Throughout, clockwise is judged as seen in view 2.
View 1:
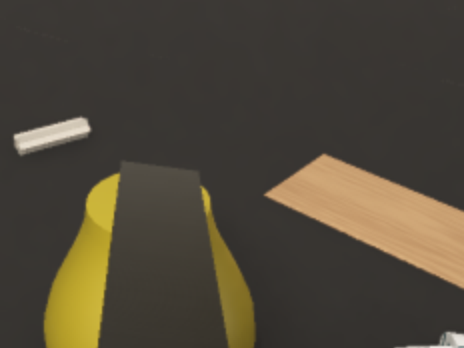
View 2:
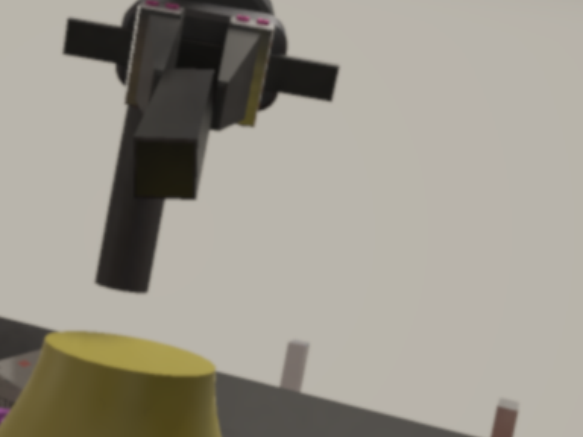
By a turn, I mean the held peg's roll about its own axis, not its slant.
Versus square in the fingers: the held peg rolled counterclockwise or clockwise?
counterclockwise
